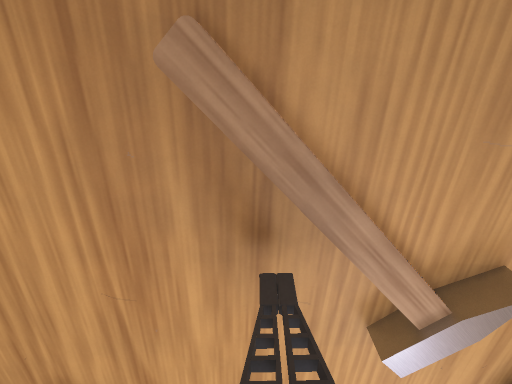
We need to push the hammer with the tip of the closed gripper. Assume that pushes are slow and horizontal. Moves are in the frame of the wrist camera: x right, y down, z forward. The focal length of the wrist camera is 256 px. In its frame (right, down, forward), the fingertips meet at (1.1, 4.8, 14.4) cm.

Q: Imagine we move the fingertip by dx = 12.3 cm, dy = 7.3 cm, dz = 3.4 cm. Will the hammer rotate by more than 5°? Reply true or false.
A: true
